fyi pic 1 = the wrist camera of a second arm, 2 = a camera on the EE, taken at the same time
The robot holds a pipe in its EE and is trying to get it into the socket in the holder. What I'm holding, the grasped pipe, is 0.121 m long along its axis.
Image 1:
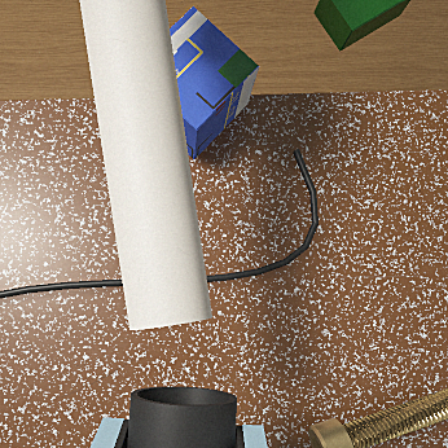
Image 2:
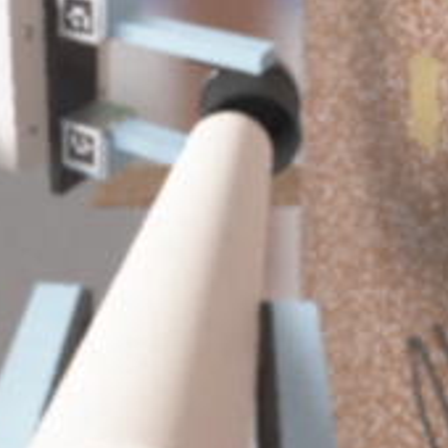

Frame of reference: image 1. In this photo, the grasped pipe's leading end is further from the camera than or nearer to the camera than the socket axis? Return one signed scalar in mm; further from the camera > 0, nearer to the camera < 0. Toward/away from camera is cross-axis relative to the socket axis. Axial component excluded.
-6
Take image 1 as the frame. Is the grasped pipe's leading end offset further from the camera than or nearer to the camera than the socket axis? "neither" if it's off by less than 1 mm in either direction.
Nearer
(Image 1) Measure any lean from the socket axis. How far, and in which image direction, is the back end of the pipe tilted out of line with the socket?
12° to the left
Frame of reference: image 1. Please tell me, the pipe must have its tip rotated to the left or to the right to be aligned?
To the left.
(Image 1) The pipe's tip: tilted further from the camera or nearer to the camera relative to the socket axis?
Further
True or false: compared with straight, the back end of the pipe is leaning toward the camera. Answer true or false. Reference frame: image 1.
true
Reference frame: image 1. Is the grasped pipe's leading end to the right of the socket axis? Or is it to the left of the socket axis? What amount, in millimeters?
4 mm left
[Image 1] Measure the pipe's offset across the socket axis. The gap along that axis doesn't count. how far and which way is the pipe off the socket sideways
4 mm left
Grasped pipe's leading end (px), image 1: [171, 323]
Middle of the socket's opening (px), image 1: [184, 394]
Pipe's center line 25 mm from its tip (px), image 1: [157, 228]
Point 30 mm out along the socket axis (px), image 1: [190, 287]
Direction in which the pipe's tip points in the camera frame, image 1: [0.15, 0.99, 0.01]
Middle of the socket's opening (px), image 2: [251, 136]
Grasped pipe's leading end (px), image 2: [229, 154]
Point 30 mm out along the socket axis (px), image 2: [253, 191]
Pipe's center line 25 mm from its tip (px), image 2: [220, 186]
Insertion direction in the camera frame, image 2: [0.04, -0.37, 0.93]
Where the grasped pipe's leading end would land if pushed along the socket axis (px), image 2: [230, 122]
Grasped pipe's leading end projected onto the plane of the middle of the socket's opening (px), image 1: [167, 398]
